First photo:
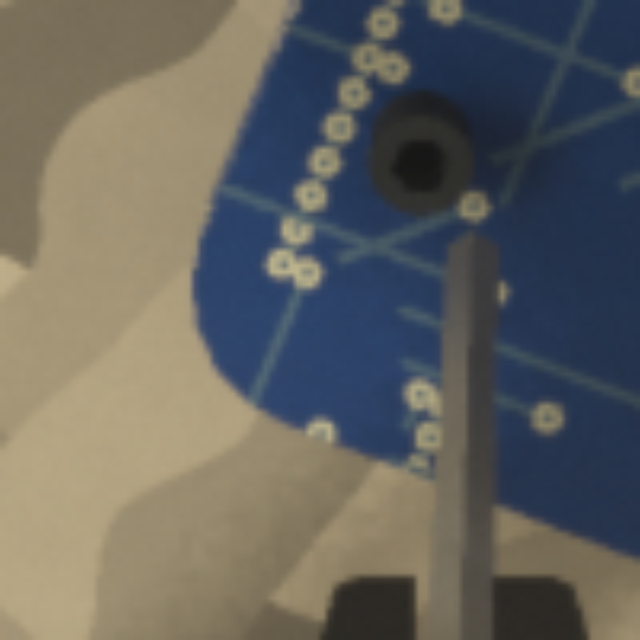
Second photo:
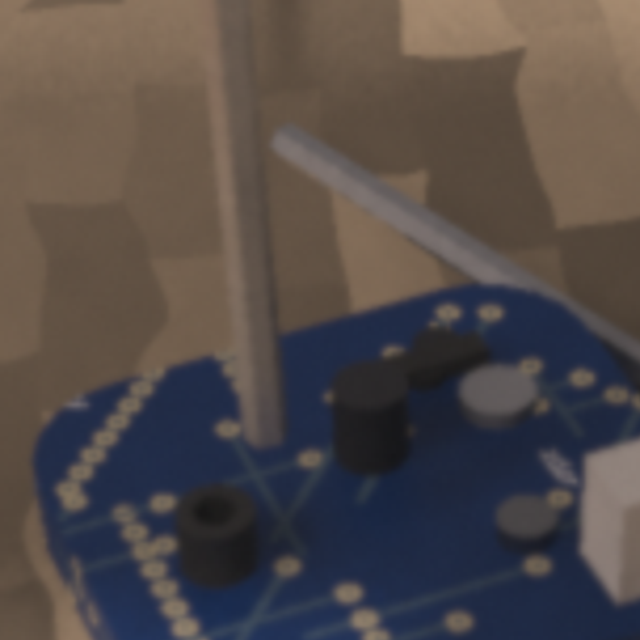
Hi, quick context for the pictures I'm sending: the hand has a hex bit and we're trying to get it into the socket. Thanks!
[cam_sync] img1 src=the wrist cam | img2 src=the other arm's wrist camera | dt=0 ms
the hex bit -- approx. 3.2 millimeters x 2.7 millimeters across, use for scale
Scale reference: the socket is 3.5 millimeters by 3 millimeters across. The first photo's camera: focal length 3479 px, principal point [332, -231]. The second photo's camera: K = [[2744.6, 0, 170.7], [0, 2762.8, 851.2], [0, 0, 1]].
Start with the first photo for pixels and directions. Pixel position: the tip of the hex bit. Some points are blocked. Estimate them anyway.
[472, 257]
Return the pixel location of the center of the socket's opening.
[421, 166]
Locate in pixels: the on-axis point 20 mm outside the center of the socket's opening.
[419, 293]
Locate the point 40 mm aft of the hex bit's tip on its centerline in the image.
[463, 573]
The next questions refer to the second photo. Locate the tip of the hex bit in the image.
[266, 436]
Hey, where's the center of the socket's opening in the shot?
[214, 510]
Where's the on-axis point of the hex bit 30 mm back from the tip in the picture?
[229, 54]
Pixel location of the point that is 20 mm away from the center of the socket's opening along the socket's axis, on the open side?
[193, 278]
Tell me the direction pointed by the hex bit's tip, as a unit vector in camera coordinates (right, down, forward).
[0.10, 0.66, 0.74]
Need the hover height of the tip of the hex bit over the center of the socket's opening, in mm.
6.7 mm
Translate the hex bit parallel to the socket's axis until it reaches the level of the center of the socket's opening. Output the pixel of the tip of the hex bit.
[271, 510]
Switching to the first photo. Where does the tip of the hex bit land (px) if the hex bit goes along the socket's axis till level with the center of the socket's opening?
[471, 216]
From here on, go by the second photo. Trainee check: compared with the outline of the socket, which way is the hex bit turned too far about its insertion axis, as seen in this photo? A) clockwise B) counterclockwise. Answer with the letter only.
B
